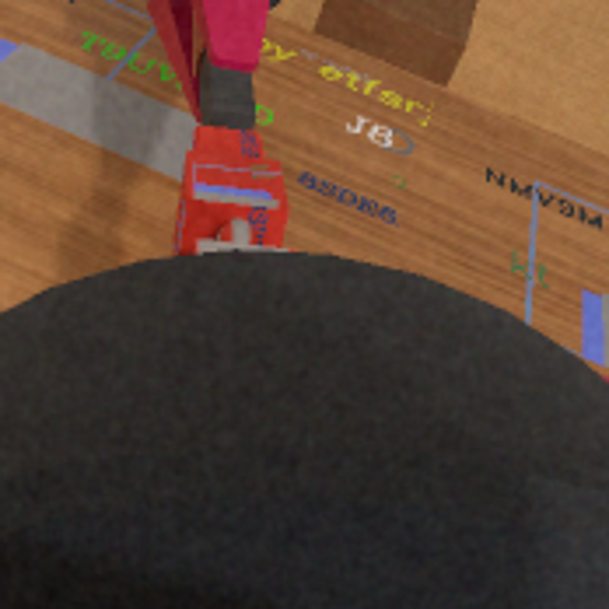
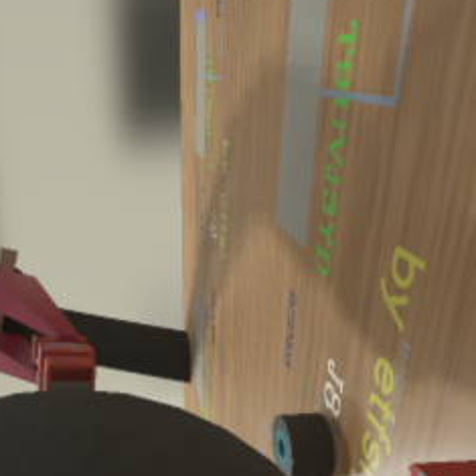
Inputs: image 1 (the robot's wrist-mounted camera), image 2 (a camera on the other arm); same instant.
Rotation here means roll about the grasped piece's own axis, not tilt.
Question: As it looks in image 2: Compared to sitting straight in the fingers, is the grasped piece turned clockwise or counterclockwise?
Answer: Counterclockwise
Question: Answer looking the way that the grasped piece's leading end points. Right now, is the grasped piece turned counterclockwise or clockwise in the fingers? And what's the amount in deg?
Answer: Clockwise, 10.8°
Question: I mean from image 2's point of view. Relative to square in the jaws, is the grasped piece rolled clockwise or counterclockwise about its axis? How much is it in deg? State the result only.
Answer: Counterclockwise, 10.8°
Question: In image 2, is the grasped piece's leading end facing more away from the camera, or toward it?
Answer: Toward
